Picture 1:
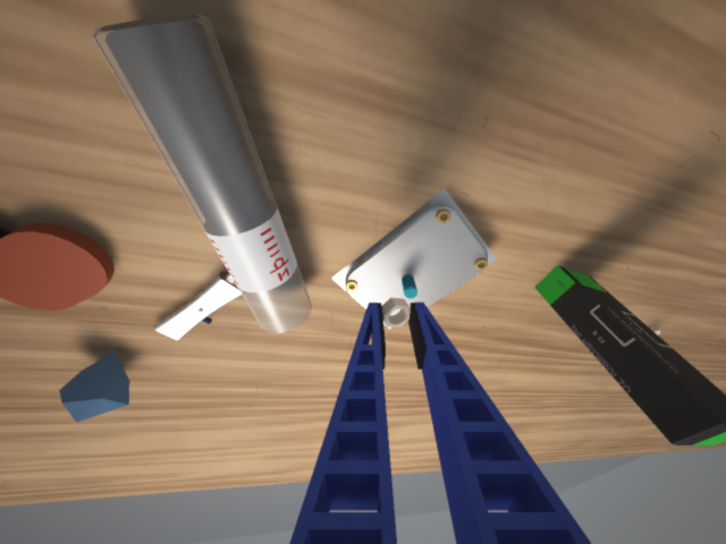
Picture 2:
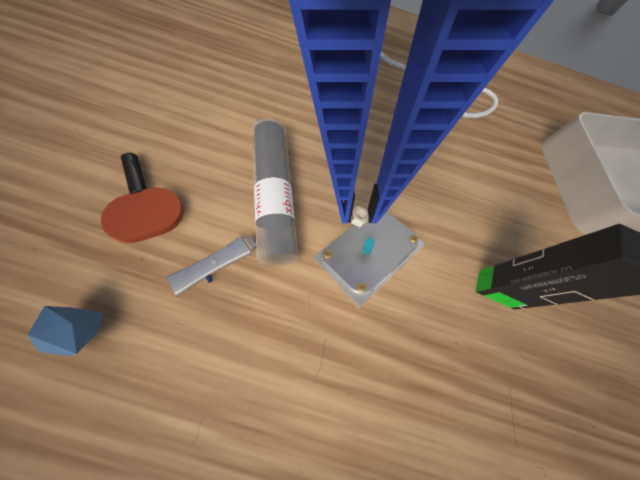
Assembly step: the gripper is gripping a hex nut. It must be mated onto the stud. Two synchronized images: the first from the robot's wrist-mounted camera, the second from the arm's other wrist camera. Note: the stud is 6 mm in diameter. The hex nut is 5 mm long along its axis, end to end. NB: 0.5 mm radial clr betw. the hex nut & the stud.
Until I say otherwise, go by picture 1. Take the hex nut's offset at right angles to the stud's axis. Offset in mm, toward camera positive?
7.4 mm
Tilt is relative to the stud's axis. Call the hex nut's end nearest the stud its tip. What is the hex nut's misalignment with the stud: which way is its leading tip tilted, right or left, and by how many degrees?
Left, 15 degrees
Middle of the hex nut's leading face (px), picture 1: [392, 308]
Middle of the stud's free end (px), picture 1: [411, 293]
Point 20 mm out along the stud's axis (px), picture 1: [418, 325]
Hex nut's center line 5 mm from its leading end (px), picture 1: [397, 316]
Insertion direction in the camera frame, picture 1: [0.00, -0.52, 0.86]
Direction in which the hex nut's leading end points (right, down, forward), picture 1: [-0.27, -0.49, 0.83]
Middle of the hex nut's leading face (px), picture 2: [357, 219]
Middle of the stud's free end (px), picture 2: [369, 241]
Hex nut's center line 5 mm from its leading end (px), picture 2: [360, 214]
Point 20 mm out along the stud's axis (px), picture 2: [376, 223]
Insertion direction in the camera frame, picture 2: [0.00, 0.50, 0.86]
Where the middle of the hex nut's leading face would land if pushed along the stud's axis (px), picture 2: [353, 234]
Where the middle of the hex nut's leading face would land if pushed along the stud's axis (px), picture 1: [389, 283]
